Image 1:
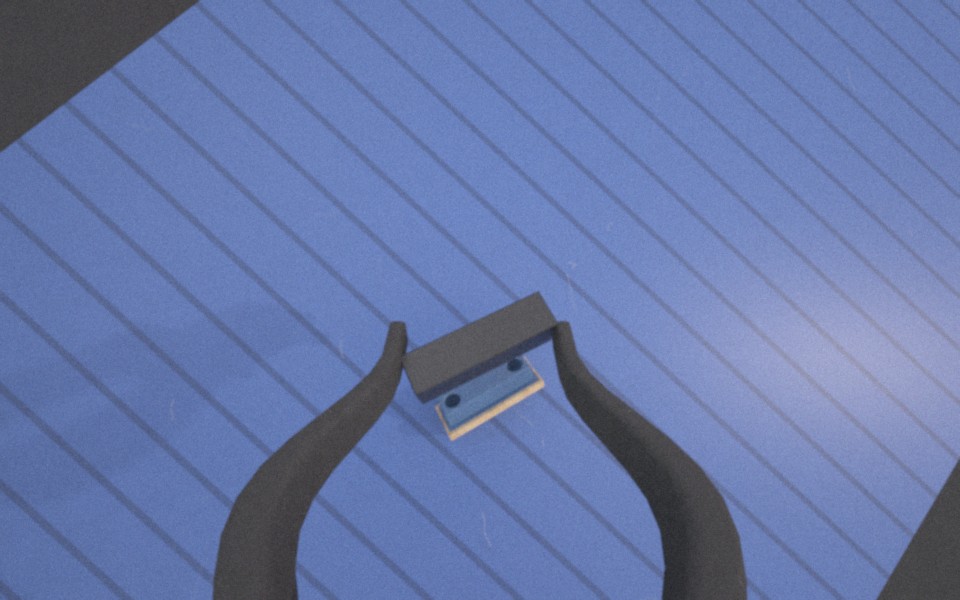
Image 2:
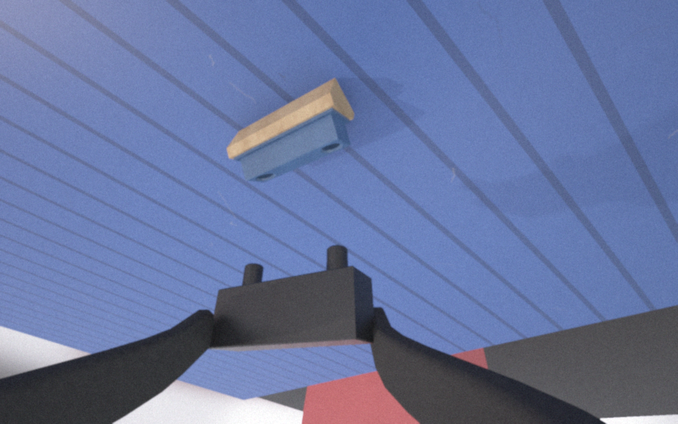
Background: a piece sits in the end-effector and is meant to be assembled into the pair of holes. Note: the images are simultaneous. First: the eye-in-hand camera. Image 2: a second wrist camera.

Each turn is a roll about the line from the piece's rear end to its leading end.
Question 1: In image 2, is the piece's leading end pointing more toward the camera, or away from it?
Away
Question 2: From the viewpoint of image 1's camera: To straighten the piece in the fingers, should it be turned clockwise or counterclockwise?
Clockwise
